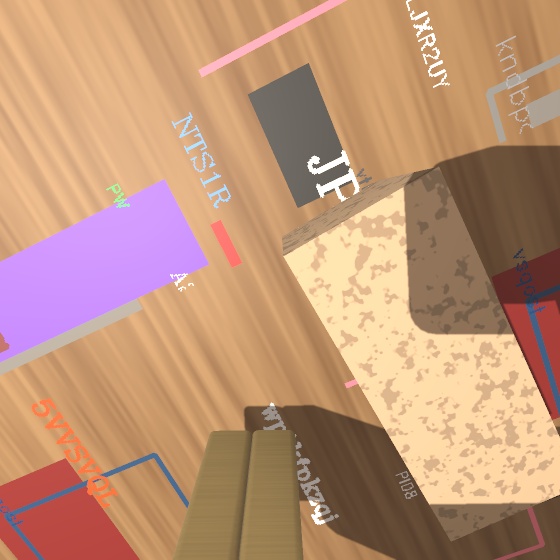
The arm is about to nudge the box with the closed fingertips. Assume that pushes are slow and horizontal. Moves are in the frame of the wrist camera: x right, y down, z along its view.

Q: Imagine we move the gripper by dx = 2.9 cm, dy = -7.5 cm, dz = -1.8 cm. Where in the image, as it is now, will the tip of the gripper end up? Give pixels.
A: (359, 188)

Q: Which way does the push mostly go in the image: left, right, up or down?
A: up

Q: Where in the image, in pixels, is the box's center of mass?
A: (411, 344)

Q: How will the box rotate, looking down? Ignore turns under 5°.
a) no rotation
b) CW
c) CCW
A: b
